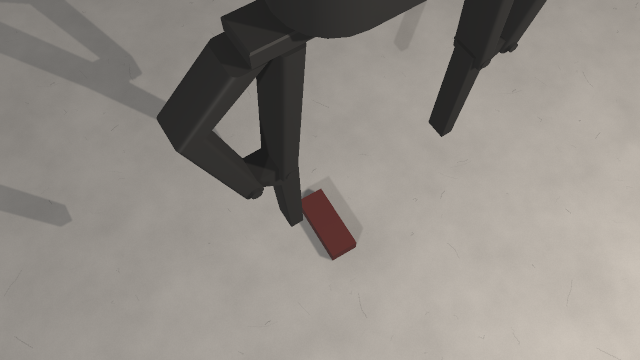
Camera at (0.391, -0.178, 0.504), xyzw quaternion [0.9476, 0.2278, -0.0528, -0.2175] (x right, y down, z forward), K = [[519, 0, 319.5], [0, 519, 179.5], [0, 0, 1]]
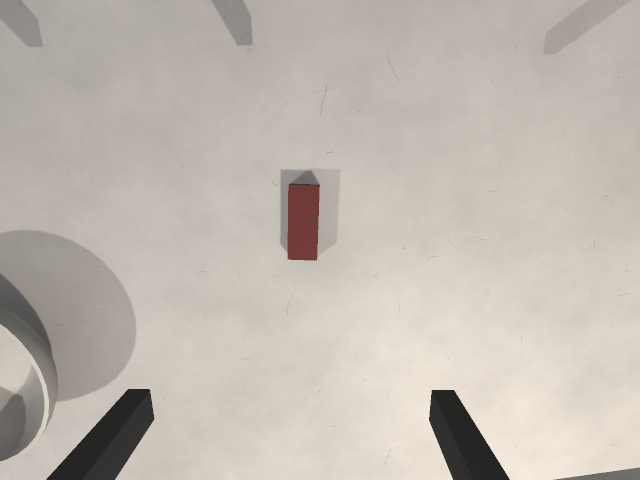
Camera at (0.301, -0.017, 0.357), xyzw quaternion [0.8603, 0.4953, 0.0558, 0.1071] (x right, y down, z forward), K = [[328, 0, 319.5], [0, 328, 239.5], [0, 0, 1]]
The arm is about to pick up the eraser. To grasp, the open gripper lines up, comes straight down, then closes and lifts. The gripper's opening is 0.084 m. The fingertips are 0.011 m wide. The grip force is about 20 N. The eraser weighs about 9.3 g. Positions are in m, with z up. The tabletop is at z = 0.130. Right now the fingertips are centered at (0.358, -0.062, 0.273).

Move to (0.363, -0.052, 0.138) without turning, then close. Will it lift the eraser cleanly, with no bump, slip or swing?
No.
